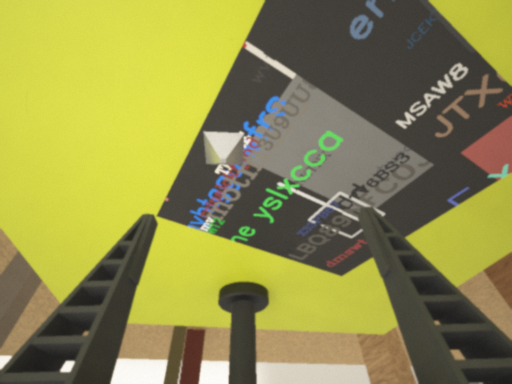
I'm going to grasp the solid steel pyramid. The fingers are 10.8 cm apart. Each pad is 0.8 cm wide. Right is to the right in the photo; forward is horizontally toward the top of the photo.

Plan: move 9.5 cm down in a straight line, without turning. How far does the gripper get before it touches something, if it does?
All the way
